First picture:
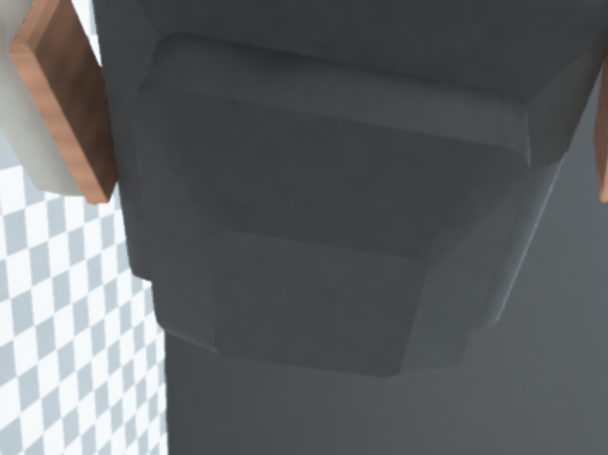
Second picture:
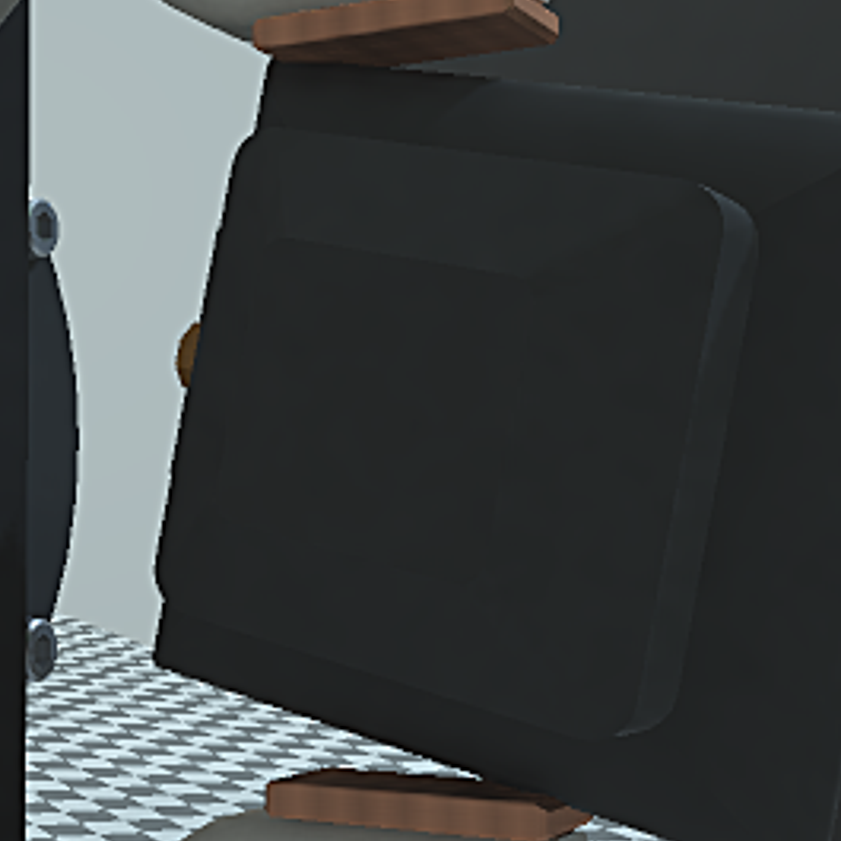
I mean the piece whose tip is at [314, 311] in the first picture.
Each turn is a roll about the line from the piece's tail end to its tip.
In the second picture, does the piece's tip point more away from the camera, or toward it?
toward
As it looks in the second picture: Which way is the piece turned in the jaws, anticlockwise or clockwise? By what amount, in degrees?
13° clockwise
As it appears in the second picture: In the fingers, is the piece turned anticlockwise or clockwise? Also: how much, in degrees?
13° clockwise
